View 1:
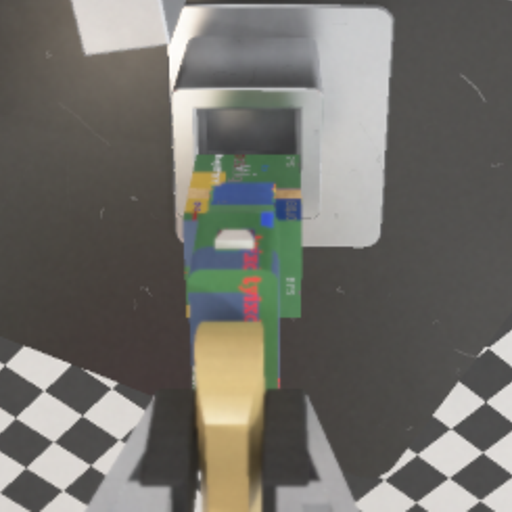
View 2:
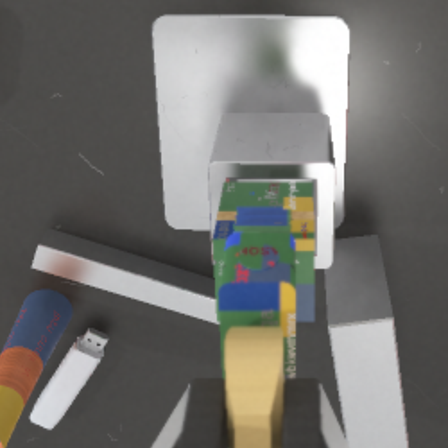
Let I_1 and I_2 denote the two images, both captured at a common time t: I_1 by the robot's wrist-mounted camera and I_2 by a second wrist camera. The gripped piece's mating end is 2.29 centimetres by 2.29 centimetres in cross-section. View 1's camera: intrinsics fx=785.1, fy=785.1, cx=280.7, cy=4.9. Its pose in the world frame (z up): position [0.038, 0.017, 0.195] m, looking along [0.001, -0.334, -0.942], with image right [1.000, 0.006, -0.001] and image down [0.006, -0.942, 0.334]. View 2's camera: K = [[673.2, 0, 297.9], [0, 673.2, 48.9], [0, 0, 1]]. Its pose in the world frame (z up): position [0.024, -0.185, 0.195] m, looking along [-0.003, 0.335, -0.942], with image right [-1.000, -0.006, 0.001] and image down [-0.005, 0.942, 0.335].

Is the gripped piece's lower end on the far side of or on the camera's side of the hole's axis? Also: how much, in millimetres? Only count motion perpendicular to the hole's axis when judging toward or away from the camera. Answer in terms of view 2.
camera's side, 5.5 mm
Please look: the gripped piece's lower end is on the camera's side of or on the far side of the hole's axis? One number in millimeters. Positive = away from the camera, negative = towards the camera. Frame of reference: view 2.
-5.5
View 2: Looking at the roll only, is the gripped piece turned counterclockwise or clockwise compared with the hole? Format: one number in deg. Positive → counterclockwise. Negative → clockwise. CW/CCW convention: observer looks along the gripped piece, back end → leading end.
+0.3
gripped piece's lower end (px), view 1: [248, 196]
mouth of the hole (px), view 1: [247, 156]
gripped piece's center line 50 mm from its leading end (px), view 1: [235, 365]
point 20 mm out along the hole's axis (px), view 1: [243, 205]
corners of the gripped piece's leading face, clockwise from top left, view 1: [199, 154], [297, 154], [296, 236], [202, 236]
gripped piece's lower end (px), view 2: [268, 217]
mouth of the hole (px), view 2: [272, 217]
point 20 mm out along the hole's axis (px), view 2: [269, 263]
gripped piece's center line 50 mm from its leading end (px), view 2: [259, 363]
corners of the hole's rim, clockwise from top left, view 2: [229, 180], [314, 181], [313, 253], [231, 252]
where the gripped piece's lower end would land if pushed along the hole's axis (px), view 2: [269, 200]
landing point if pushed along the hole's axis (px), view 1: [250, 176]
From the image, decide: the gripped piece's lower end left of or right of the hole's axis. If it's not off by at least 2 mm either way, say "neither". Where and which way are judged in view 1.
neither
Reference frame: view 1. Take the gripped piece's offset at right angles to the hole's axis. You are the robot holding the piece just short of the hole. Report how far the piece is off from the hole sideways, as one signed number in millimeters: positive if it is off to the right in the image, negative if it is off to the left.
+1.0 mm
